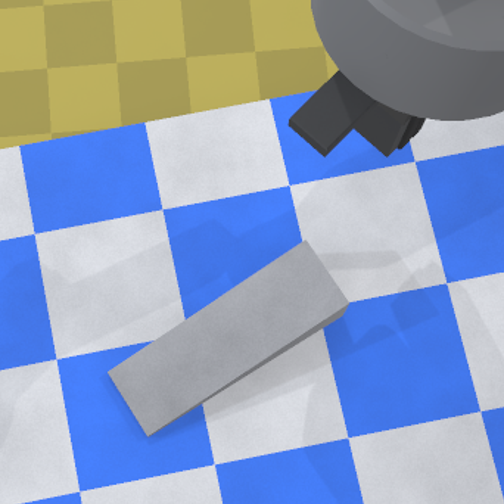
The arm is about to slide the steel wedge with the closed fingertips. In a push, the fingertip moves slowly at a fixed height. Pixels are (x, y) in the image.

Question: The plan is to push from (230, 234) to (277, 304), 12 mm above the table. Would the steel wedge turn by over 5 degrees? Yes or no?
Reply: Yes
